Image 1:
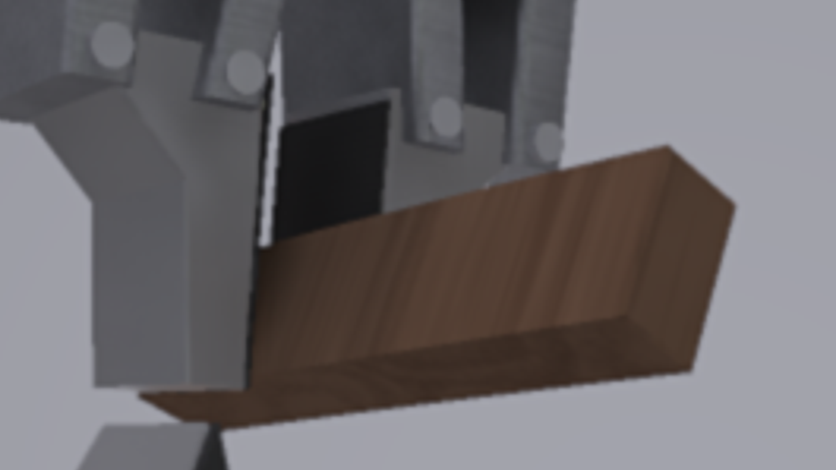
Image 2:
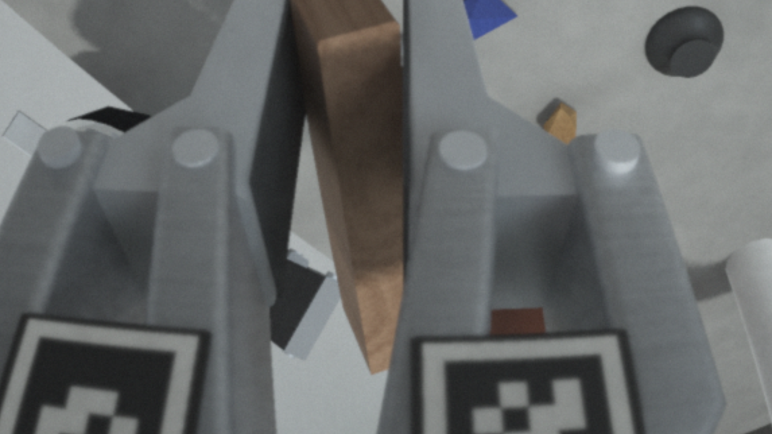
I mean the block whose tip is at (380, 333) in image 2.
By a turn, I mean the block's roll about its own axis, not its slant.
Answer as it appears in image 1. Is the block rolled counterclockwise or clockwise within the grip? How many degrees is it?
21° clockwise

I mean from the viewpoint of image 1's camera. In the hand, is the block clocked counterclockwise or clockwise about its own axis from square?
clockwise

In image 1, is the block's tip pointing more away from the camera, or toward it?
toward

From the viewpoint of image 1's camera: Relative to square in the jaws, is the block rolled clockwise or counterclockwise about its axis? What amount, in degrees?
21° clockwise
